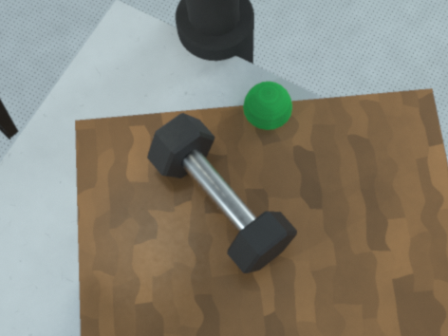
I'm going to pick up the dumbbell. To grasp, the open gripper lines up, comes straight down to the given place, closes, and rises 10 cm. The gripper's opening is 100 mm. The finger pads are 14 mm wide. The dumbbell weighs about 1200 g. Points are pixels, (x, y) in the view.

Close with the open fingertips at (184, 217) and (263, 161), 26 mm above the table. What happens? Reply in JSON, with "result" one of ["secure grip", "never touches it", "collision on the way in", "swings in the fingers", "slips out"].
{"result": "secure grip"}
